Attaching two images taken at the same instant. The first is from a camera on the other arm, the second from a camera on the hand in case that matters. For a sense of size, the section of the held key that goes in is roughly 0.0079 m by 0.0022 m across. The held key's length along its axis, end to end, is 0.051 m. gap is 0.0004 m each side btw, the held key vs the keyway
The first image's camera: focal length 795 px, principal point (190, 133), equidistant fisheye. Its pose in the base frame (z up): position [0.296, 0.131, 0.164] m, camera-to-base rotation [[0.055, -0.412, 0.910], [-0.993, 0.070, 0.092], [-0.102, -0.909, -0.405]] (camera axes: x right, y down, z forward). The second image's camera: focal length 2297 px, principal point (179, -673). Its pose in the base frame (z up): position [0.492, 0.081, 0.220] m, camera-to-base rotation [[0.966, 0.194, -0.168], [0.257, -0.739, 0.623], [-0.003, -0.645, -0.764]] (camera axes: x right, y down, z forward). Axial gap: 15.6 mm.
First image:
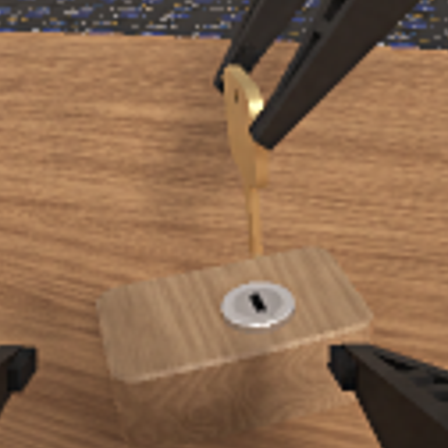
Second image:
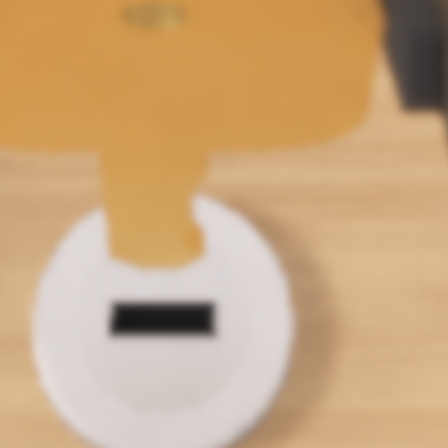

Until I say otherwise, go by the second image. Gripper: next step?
It's lined up and straight, so slide it straight in.
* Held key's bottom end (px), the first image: (255, 255)
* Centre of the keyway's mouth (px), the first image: (257, 302)
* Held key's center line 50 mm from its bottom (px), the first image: (241, 81)
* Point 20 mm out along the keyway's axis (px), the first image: (253, 242)
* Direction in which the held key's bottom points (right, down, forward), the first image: [0.10, 0.91, 0.41]
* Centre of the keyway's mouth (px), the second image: (163, 319)
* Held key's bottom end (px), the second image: (162, 256)
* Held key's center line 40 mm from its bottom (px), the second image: (155, 32)
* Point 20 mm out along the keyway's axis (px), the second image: (161, 231)
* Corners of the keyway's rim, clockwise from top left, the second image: (108, 300), (217, 299), (218, 338), (108, 339)
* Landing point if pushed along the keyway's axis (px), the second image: (164, 322)
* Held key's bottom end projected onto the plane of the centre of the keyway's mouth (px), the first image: (258, 302)
